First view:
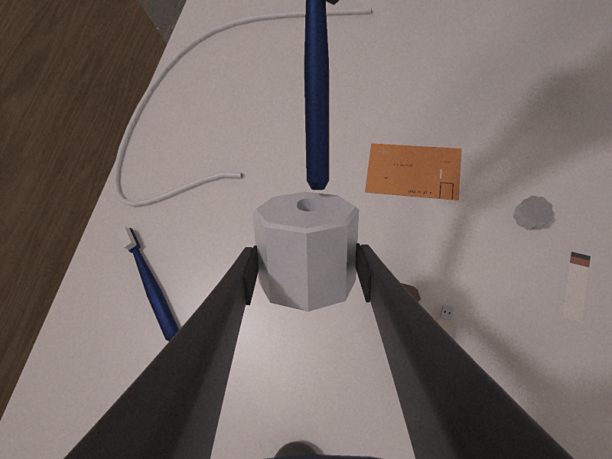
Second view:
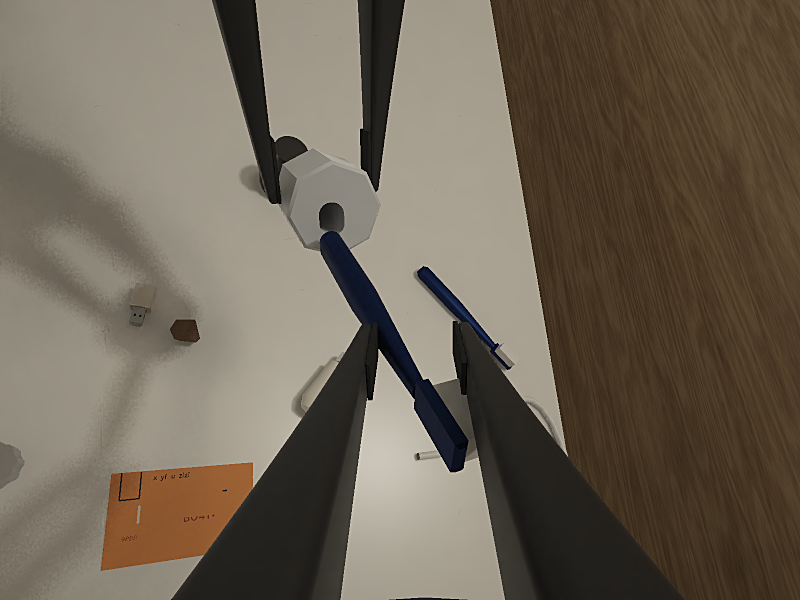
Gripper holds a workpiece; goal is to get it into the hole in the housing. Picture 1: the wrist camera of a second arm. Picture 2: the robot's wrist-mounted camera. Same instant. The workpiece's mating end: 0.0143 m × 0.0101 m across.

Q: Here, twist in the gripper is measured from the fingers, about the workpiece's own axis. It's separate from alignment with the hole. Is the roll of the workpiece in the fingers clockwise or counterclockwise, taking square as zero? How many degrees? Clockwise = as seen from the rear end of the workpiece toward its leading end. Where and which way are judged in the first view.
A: Clockwise, 5°

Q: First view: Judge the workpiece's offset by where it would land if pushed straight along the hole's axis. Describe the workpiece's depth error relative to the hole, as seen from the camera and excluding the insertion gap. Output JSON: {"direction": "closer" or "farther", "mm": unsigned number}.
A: {"direction": "farther", "mm": 9}

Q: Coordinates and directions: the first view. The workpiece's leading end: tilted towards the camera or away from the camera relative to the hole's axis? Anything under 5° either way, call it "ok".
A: Towards

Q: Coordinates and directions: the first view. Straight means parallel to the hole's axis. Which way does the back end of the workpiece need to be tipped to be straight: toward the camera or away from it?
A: The back end needs to be tipped toward the camera.
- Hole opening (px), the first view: (310, 204)
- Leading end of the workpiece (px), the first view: (317, 188)
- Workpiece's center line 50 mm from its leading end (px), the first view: (316, 67)
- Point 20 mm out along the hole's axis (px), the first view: (310, 158)
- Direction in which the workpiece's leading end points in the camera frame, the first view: [0.02, 0.96, 0.29]
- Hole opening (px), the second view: (331, 219)
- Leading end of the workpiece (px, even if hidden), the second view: (328, 241)
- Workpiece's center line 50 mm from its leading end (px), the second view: (363, 298)
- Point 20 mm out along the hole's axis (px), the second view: (344, 232)
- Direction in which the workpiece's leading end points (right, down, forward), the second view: [-0.38, -0.53, 0.76]
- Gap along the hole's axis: 4 mm
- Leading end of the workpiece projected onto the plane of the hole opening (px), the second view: (326, 238)
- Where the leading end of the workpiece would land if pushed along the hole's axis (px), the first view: (317, 197)
